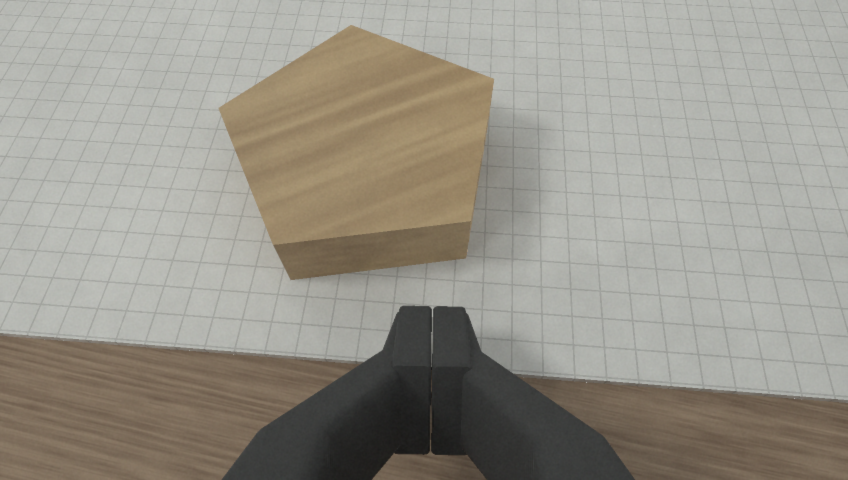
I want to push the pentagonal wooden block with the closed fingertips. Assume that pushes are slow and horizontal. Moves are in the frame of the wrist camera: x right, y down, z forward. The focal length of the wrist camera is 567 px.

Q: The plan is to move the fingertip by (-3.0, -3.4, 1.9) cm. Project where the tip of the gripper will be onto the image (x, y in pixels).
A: (327, 213)

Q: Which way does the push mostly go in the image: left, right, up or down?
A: up

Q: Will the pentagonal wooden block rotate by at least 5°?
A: Yes

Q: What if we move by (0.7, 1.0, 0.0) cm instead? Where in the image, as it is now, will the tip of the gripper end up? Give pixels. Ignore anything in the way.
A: (458, 383)
